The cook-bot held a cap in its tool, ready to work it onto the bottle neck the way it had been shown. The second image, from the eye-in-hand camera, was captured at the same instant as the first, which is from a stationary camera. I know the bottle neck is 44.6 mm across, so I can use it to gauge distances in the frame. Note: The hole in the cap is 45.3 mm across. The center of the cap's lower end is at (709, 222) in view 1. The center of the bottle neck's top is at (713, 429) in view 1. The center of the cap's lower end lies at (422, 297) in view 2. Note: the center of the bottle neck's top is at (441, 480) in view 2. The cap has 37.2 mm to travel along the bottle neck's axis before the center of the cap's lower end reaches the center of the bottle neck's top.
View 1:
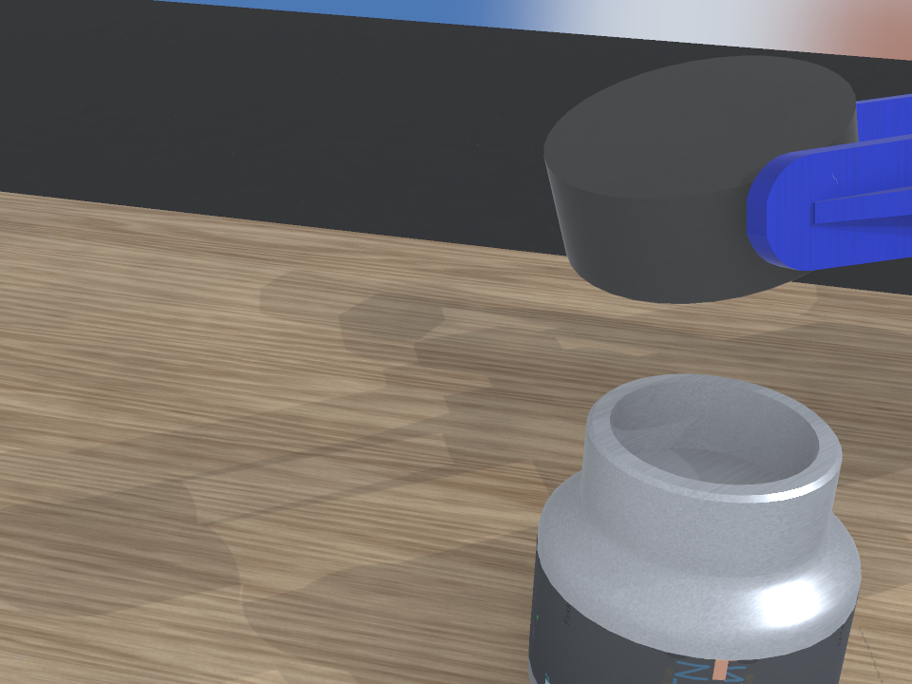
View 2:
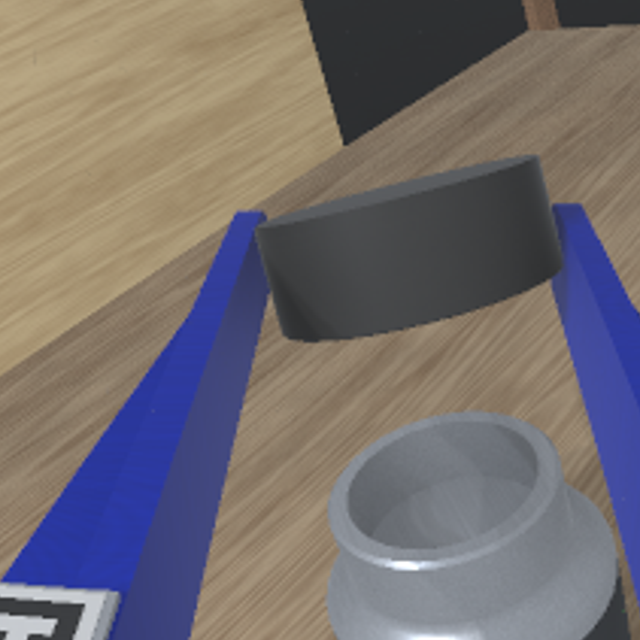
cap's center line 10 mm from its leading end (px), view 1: (701, 169)
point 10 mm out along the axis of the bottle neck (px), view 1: (720, 379)
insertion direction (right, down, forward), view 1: [-0.03, 0.90, 0.43]
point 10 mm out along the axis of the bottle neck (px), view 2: (428, 439)
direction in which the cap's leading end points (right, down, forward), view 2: [0.25, 0.97, 0.07]
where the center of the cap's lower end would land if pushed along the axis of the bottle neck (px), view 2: (470, 466)
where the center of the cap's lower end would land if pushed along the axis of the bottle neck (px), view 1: (683, 416)
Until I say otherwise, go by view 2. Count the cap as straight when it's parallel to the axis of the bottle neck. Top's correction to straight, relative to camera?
18° toward the camera.
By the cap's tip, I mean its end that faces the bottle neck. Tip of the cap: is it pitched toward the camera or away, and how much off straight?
Toward, 18°
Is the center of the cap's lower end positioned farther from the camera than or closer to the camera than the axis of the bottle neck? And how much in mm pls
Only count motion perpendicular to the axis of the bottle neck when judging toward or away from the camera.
1.7 mm farther
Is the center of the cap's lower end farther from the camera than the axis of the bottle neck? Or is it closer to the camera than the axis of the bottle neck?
farther
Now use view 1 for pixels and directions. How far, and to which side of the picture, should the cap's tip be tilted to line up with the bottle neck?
14° to the left
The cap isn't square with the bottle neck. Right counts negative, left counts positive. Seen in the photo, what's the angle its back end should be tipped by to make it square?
-14°
